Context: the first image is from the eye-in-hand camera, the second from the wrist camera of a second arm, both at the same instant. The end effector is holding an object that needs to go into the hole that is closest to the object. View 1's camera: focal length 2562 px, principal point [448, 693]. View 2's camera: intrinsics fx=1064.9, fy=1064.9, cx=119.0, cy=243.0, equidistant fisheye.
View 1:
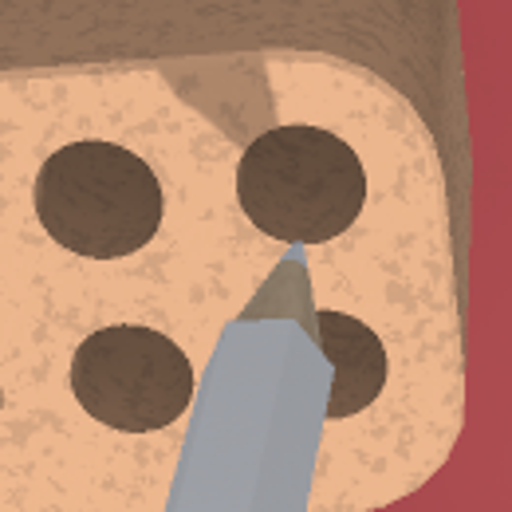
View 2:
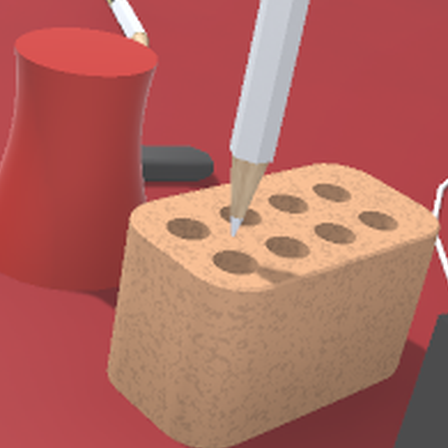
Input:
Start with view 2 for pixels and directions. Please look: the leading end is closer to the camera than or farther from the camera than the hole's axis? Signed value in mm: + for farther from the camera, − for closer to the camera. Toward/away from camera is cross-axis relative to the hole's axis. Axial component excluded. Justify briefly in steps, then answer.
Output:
View 2: leading end at [232, 235], hole at [235, 262]
View 1: leading end at [297, 246], hole at [301, 185]
Let g be the gap along the axis, d the offset away from view 2's camera, and s the offset to the right in view 2
s ≈ -1.8 mm
In view 2 it looks 5.7 mm out along the axis: 0.88 g + 0.48 d = 5.7
In view 1 it looks 0.5 mm across the axis (right is positive): -0.53 d - 0.85 s = 0.5
Solving: g = 5.4 mm, d = 1.9 mm
So: 1.9
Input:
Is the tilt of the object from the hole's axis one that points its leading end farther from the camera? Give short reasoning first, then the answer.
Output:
If it were straight, the object would be seen about 63° from end-on
It's seen about 65° from end-on
Its tail end leans 65 - 63 = 2° farther from the camera, so its leading end points closer to the camera
So: No
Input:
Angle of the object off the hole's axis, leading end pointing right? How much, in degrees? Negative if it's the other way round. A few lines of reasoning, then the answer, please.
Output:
Leading end at [232, 235]
50 mm back along its center line: [280, 19]
If it were straight, that would be at [274, 20]
The difference has a component of 5.9 px right
At about 4.91 px/mm, that's 5.9 / 4.91 = 1.2 mm
Its tail end leans asin(1.2 / 50) = 1° that way, so its leading end points left
So: -1
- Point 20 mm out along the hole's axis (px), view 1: [282, 303]
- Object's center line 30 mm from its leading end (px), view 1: [250, 445]
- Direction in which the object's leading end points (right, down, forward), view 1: [0.07, -0.61, 0.79]
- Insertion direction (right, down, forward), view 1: [0.02, -0.60, 0.80]
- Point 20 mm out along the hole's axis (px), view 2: [252, 182]
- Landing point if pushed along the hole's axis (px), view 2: [228, 256]
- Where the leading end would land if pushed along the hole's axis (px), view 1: [302, 216]
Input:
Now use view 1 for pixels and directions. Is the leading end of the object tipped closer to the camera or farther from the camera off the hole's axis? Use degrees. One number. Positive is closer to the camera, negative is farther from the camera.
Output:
1
